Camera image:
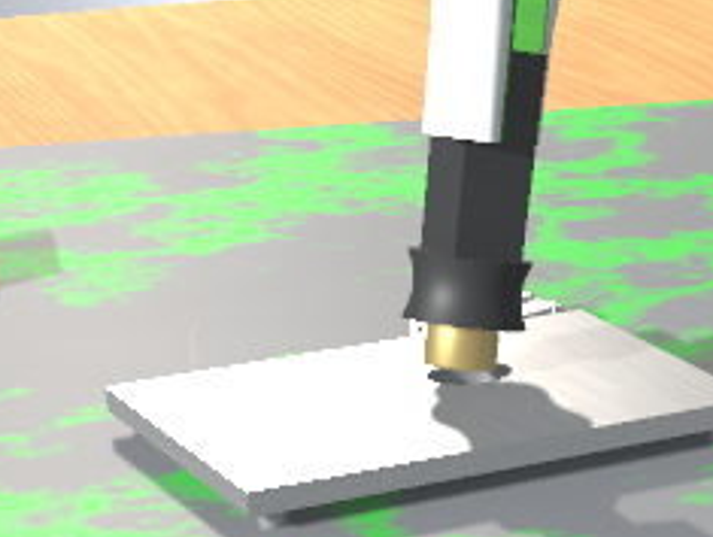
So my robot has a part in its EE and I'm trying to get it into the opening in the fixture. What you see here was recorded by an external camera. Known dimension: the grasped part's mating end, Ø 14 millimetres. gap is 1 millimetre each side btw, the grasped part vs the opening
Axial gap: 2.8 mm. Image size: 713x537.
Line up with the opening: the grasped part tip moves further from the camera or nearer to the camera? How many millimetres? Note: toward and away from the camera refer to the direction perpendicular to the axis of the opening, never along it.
Can't tell exactly from this view: somewhere between 3.0 mm further and 13.0 mm further. A closer look or another angle would help.
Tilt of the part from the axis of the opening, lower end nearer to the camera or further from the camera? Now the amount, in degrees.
Nearer, 10 deg
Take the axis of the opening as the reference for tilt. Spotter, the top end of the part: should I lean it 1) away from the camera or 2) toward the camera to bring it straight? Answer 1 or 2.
2
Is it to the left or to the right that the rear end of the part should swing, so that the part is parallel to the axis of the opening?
Left
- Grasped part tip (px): (459,367)
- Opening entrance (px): (469,373)
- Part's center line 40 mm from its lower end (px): (480,168)
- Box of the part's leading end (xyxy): [424, 362, 493, 371]
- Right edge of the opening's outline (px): (510,370)
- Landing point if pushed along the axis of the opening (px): (460,380)
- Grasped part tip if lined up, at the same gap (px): (468,359)
